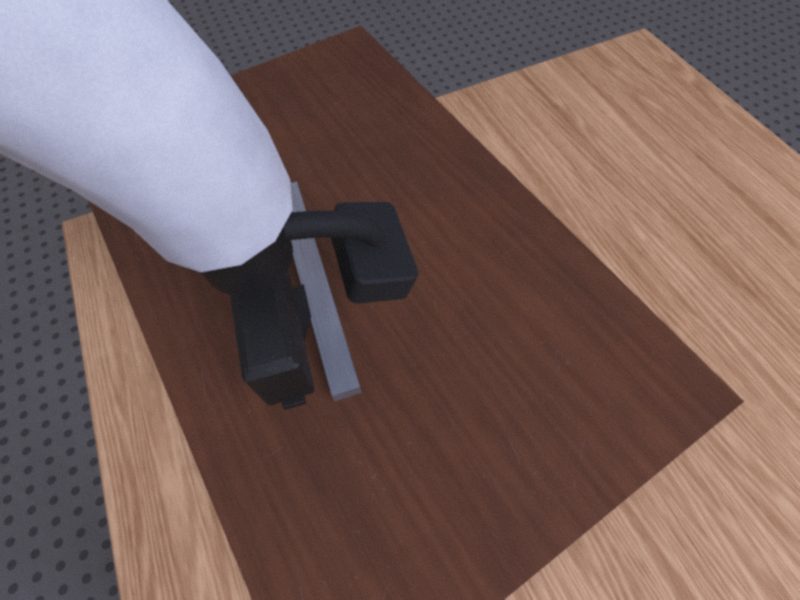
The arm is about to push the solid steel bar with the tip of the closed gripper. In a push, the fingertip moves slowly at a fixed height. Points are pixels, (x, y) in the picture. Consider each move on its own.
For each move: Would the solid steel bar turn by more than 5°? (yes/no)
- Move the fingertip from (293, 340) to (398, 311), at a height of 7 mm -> yes
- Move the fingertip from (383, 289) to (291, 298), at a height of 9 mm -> yes
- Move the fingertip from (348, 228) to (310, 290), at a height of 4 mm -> no
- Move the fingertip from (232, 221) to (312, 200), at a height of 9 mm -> yes
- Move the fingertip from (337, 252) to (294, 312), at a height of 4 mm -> no
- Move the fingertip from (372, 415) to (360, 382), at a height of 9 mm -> no
